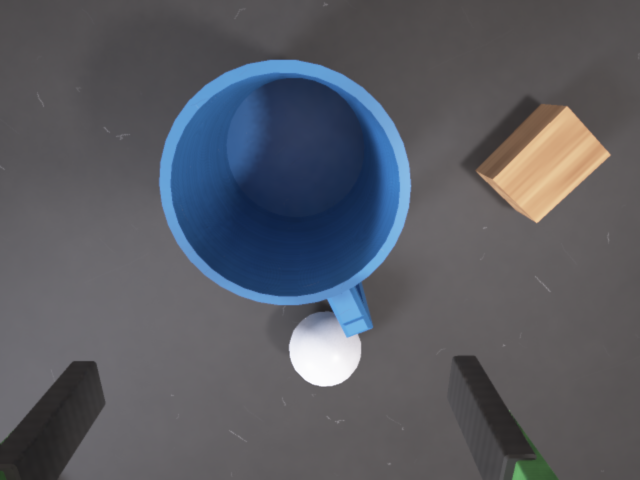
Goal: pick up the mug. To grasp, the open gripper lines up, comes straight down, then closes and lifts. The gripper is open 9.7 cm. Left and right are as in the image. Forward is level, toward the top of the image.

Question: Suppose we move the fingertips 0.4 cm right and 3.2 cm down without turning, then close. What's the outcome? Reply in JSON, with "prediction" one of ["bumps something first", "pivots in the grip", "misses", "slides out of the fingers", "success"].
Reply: {"prediction": "misses"}
